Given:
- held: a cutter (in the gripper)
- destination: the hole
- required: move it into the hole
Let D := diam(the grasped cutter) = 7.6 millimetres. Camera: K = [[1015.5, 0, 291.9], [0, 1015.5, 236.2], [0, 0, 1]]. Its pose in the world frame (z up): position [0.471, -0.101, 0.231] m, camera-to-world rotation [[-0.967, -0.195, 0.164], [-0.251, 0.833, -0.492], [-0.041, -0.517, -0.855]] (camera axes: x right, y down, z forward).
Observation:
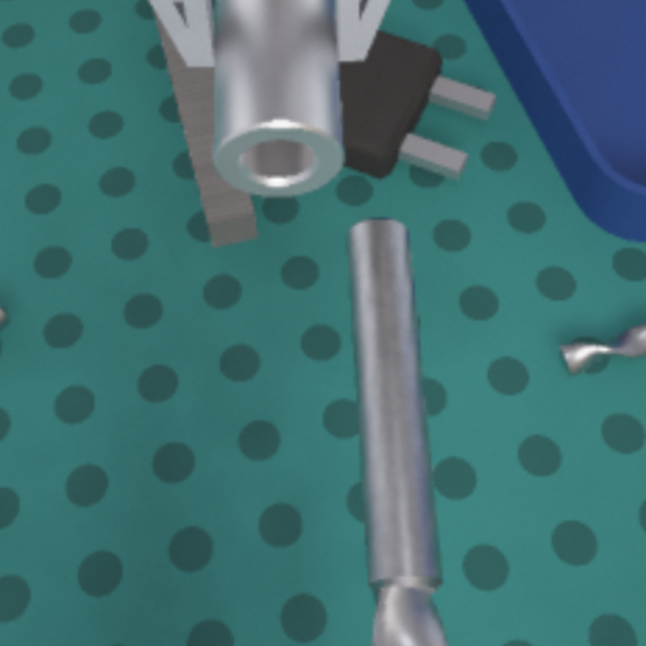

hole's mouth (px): (278, 163)
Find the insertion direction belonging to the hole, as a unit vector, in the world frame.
[0.28, -0.96, 0.02]
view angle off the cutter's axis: 60 degrees
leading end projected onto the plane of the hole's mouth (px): (371, 157)
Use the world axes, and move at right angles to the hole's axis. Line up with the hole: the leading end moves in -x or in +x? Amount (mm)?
+x, 11 mm
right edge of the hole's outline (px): (313, 161)
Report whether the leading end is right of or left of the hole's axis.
right
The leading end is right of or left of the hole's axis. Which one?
right
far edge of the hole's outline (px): (281, 182)
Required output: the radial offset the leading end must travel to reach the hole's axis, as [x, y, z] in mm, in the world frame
[11.3, 3.2, -0.3]
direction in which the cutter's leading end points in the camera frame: [-0.03, -0.86, 0.50]
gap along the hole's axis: 11 mm
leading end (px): (377, 230)
